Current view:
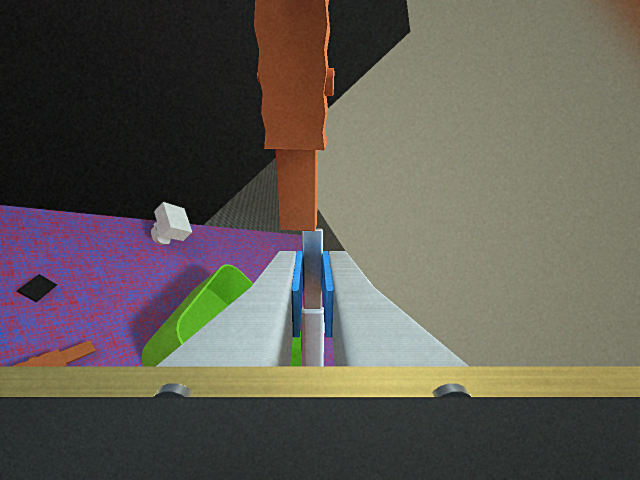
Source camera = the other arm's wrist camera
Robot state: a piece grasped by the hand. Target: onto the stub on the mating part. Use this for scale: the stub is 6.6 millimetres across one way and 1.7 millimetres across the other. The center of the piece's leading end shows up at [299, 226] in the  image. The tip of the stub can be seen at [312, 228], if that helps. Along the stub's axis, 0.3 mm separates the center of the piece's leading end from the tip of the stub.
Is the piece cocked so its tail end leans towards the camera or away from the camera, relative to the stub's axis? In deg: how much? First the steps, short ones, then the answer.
If it were straight, the piece would be seen about 66° from end-on
It's seen about 63° from end-on
Its tail end leans 66 - 63 = 3° towards the camera, so its leading end points away from the camera
Final answer: 3 deg towards
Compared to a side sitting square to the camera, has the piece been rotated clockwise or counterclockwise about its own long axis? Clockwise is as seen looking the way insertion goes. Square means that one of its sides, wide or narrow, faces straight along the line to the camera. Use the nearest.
clockwise
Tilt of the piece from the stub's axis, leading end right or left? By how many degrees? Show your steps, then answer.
Leading end at [299, 226]
50 mm back along its center line: [294, 25]
If it were straight, that would be at [294, 27]
The difference has a component of 0.0 px left
At about 4.43 px/mm, that's 0.0 / 4.43 = 0.0 mm
Its tail end leans asin(0.0 / 50) = 0° that way
Final answer: 0 deg
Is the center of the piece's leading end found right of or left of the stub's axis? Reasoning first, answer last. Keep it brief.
Leading end at [299, 226], stub at [312, 228]
Gap along the axis ≈ 0.3 mm
Pushed straight on, it lands at [299, 227]
Its miss has a component of 13.3 px left
Scale that way ≈ 3.21 px/mm
Offset = 13.3 / 3.21 = 4.1 mm
Final answer: left
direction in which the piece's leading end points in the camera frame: [0.00, 0.86, 0.52]
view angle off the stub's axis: 66 deg
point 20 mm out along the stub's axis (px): [312, 162]
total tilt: 3 deg
